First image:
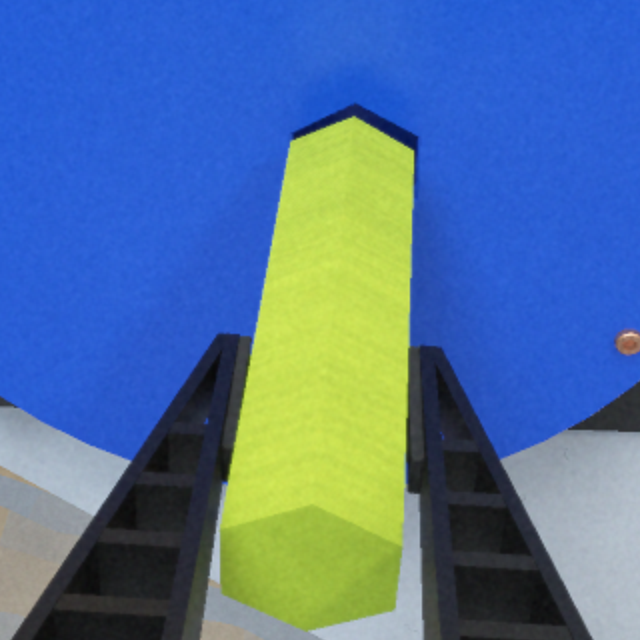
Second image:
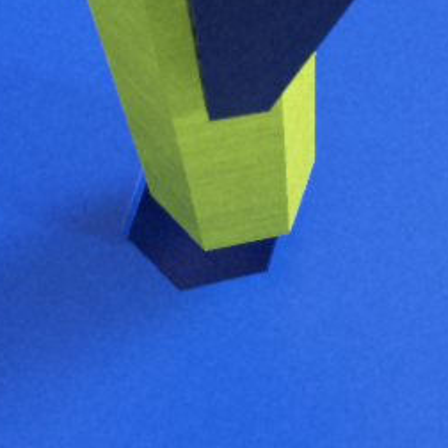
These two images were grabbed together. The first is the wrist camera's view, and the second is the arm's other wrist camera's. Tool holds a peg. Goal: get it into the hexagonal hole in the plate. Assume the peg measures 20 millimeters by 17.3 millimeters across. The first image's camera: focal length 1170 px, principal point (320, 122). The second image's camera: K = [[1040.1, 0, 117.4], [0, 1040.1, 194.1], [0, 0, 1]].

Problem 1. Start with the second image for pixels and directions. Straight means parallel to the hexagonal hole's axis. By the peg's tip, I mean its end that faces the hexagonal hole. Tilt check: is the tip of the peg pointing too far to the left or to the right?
right
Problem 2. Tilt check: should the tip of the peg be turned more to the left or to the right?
left
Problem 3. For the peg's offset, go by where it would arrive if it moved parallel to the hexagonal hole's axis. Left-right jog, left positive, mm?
3.6 mm
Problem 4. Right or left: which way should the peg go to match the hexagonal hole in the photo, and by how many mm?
Left, 3.6 mm
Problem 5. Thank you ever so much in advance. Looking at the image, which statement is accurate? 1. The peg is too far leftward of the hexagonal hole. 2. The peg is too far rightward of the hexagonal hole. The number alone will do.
2
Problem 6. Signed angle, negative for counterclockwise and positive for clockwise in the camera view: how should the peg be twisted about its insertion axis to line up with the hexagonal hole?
-3°
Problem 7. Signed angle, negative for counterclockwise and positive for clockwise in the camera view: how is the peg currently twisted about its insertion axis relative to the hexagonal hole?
3°
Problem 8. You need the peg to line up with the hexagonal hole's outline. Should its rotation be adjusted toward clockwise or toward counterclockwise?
It should be adjusted toward counterclockwise.
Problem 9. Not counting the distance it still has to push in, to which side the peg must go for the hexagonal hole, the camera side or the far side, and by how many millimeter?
To the camera side, 1.0 mm.
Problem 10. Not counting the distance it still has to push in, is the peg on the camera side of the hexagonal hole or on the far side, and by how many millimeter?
On the far side, 1.0 mm.
